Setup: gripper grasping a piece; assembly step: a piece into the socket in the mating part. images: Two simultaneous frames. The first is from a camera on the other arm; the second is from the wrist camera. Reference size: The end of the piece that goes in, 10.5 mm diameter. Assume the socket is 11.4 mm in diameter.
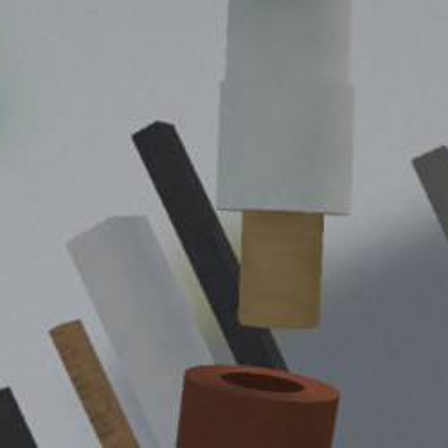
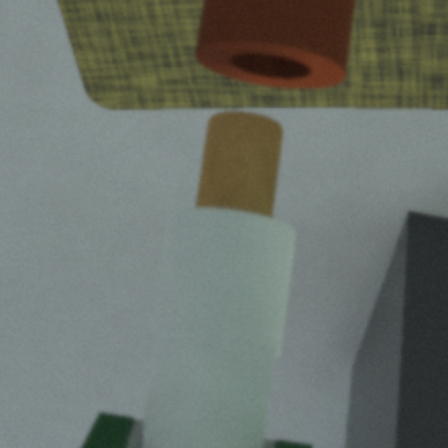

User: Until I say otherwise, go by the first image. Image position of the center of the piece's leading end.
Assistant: (278, 324)
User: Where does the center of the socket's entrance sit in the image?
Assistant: (262, 382)
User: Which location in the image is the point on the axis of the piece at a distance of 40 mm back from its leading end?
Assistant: (289, 19)
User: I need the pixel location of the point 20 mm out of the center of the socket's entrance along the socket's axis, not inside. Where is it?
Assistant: (283, 233)
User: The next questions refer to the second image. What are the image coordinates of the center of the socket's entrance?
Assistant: (270, 66)
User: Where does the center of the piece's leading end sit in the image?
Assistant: (245, 123)
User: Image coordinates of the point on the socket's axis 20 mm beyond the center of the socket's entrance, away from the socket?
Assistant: (249, 207)
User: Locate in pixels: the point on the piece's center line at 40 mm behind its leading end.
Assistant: (206, 413)
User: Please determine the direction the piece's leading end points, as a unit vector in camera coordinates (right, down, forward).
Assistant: [0.14, -0.98, 0.12]
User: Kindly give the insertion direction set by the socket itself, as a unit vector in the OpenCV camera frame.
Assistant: [0.15, -0.99, 0.02]
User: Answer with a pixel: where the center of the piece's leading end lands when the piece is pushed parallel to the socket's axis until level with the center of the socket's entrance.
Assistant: (254, 67)
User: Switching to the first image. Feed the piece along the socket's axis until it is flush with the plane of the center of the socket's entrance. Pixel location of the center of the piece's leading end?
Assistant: (269, 386)
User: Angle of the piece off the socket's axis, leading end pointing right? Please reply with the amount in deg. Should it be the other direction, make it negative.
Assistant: 6
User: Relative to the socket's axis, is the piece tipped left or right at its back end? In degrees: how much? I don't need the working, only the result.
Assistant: left, 6°
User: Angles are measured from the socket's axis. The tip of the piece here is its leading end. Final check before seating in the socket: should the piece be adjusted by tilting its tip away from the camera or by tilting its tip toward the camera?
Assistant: It should be adjusted by tilting its tip 2° away from the camera.
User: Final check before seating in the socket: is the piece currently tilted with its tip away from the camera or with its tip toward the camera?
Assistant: It is tilted with its tip 2° toward the camera.
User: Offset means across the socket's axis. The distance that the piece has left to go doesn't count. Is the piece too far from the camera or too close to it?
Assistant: Too close to the camera, by 2.4 mm.
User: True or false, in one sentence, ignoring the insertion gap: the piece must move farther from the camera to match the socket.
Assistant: True, it must move farther from the camera.
